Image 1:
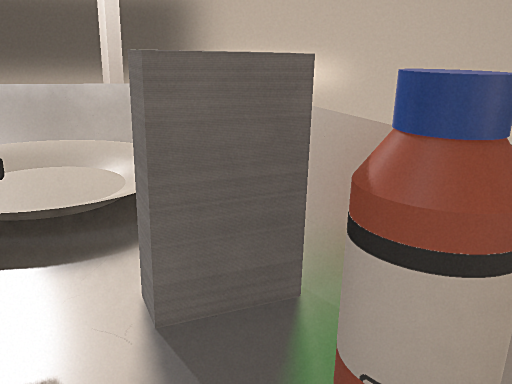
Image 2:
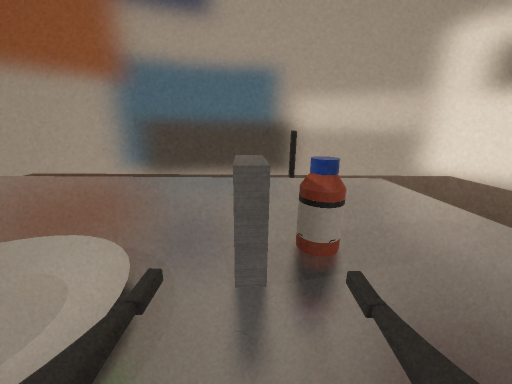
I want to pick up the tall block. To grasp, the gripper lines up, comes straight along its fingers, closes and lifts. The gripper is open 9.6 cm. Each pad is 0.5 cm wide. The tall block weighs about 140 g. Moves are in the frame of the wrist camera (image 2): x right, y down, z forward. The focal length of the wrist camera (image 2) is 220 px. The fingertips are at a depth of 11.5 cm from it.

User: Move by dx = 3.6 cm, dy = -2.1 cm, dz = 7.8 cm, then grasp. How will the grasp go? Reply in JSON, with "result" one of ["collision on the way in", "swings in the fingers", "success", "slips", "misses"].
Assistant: {"result": "collision on the way in"}

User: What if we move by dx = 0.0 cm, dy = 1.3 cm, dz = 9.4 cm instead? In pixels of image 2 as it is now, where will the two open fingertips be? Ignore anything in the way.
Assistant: (204, 251) and (305, 252)

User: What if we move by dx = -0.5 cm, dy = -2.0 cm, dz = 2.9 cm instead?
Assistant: (174, 228) and (320, 230)

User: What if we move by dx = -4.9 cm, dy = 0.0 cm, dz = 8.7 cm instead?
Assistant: (149, 239) and (253, 240)

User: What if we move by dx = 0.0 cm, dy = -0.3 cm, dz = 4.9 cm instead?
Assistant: (190, 246) and (319, 247)
